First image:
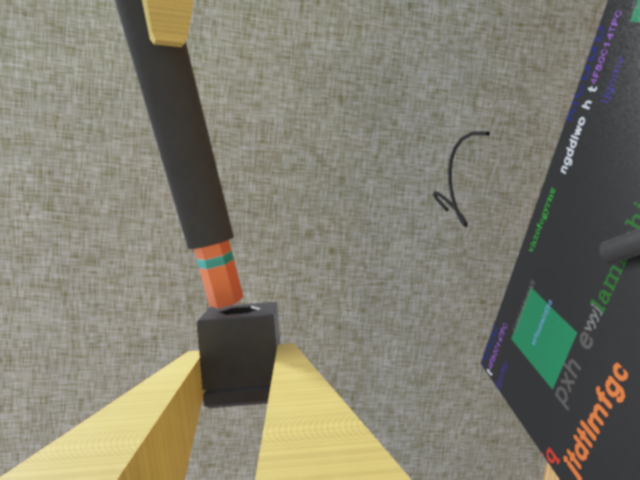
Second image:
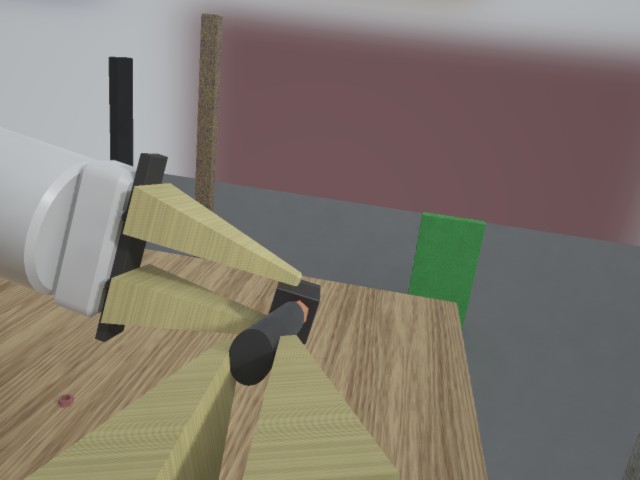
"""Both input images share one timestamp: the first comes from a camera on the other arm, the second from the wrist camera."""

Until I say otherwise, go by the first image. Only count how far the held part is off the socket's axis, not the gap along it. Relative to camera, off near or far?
Far
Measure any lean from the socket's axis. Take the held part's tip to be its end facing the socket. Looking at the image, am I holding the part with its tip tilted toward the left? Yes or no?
No
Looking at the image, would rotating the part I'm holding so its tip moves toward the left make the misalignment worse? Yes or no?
No
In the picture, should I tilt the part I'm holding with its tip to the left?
Yes
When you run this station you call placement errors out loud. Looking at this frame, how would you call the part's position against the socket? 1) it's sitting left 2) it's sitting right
1
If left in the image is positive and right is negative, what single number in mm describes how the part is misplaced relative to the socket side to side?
+3 mm
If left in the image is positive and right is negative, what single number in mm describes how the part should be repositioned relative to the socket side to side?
-3 mm
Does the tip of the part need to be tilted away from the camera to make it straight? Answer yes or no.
no
